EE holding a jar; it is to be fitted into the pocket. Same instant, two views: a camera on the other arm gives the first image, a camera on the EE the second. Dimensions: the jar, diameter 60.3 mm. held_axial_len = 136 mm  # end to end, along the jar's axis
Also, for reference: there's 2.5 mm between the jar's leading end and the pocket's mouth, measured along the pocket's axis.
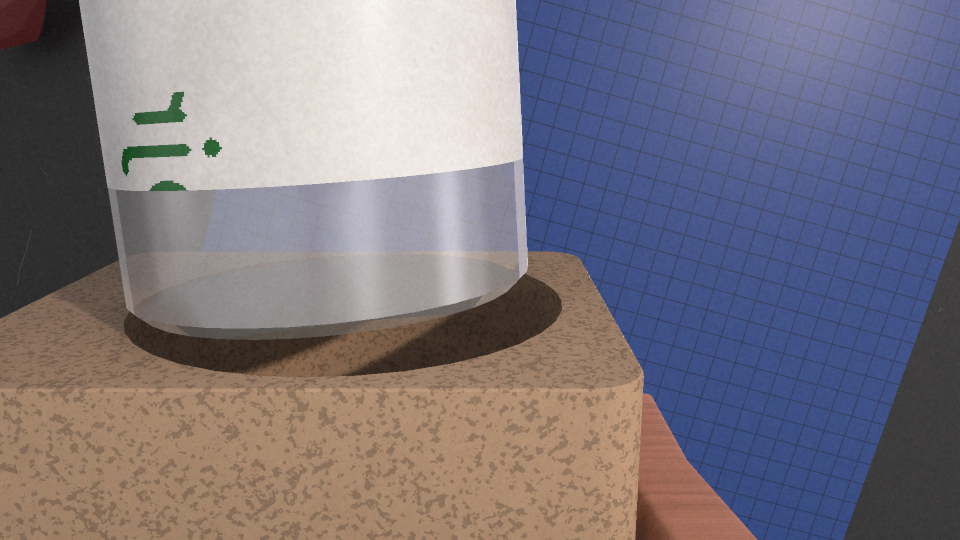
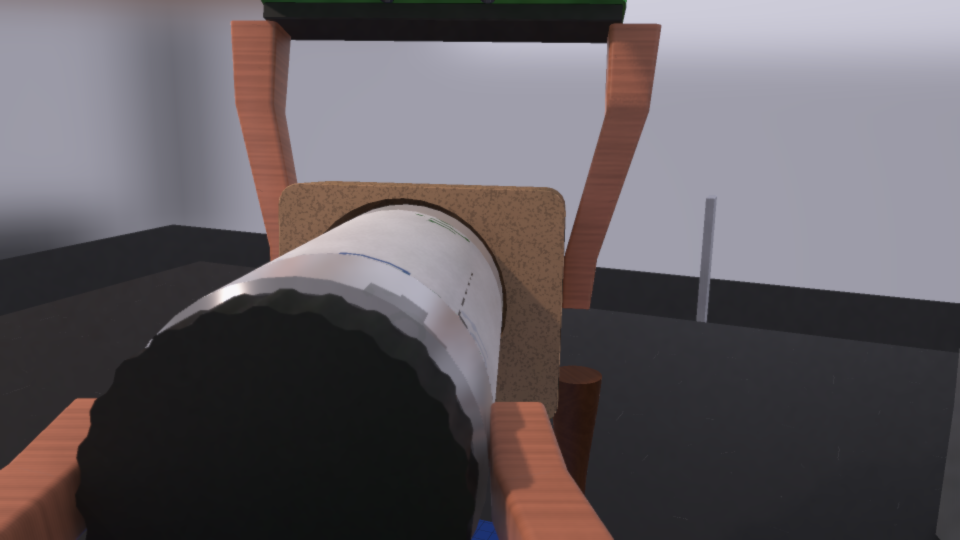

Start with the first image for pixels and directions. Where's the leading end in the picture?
(336, 287)
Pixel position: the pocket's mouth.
(352, 300)
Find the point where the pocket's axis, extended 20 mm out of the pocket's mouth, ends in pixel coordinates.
(347, 174)
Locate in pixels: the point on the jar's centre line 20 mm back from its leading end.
(324, 159)
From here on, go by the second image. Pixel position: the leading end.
(406, 299)
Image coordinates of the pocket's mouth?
(402, 303)
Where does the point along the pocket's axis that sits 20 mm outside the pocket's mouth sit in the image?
(388, 315)
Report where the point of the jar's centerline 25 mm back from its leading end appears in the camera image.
(394, 318)
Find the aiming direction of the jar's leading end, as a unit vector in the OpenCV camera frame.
[0.05, -0.17, 0.98]
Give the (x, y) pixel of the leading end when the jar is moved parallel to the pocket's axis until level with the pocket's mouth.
(408, 298)
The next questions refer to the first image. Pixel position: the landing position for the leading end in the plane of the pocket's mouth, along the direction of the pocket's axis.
(337, 303)
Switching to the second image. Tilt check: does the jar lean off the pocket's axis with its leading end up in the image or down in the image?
up
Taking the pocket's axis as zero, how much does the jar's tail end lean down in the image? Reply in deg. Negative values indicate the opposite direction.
2
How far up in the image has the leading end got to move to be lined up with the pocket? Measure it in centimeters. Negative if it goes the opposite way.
-0.17
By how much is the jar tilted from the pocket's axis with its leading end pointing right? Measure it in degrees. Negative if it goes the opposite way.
-3
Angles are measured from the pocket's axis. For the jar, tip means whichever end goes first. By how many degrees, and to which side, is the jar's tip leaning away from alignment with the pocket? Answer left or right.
3 degrees, left
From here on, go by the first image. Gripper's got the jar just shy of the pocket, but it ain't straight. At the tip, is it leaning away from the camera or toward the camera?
Toward
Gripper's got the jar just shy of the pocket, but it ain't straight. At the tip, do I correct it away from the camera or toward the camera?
Away
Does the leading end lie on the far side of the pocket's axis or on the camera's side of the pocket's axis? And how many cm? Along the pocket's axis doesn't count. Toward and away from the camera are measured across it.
0.13 cm to the camera's side
